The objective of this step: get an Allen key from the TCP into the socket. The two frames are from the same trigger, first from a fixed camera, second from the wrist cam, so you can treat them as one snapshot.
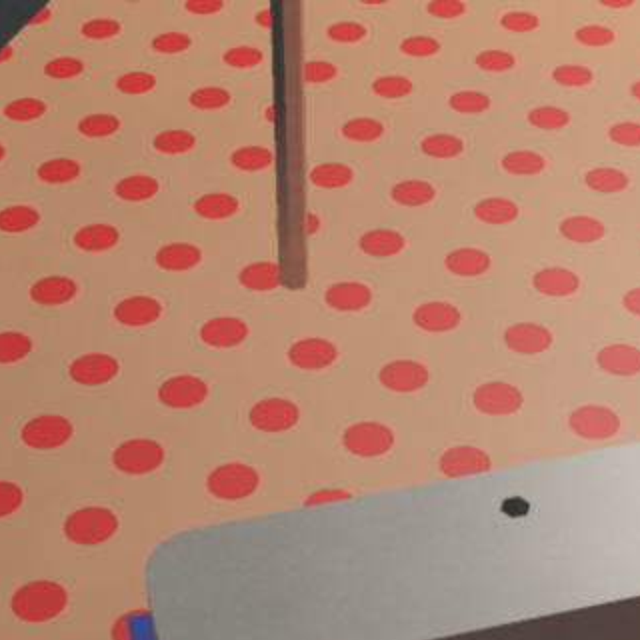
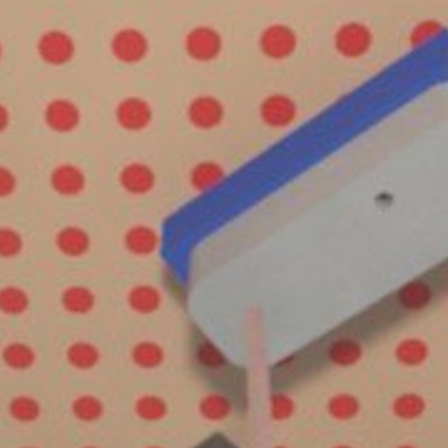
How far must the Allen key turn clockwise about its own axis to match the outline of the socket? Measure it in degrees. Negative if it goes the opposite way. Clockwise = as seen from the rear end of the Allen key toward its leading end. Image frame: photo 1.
+4.1
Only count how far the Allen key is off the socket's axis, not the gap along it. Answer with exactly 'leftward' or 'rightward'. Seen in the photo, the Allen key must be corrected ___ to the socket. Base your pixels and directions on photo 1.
rightward
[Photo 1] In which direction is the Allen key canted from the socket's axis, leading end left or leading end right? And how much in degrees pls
left, 1.2°
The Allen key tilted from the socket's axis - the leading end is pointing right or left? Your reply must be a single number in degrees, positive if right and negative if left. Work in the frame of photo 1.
-1.2
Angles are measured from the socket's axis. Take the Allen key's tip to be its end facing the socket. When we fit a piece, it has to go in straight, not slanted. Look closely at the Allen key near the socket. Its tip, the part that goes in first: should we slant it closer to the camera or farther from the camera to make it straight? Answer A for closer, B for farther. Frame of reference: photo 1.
B
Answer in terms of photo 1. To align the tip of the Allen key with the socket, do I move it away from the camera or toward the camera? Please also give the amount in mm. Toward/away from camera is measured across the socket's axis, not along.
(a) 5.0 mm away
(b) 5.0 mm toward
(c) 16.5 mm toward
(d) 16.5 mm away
b
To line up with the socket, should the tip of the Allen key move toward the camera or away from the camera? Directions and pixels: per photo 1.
toward
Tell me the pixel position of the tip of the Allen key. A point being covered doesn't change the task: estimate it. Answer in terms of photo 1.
(293, 283)
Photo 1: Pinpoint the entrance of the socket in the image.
(515, 507)
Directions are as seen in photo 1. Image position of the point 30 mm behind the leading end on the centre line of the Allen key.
(288, 60)
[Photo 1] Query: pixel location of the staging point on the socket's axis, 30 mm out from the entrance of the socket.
(527, 341)
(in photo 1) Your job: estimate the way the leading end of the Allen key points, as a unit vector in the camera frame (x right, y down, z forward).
[-0.01, 0.73, 0.68]
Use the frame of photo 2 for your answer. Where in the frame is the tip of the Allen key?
(255, 313)
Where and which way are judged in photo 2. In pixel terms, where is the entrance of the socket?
(384, 200)
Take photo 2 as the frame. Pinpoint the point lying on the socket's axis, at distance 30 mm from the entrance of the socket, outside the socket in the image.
(408, 272)
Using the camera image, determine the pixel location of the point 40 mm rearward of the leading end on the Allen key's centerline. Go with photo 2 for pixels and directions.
(261, 438)
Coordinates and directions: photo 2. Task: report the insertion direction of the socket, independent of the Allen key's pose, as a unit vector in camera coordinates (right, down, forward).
[0.04, -0.37, 0.93]
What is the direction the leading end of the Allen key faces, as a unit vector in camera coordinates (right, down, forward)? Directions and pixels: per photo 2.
[0.06, -0.28, 0.96]
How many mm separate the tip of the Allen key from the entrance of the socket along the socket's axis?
35.2 mm
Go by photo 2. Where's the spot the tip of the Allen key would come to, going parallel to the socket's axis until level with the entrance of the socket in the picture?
(249, 225)
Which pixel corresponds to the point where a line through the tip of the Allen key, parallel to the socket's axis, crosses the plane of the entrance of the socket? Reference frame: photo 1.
(305, 481)
